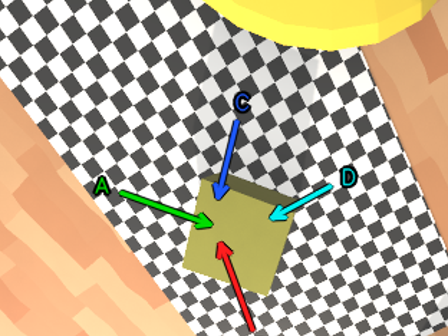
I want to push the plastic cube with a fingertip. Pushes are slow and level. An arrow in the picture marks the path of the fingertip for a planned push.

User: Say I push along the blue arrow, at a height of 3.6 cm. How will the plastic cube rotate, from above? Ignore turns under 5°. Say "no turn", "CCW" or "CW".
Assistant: CCW
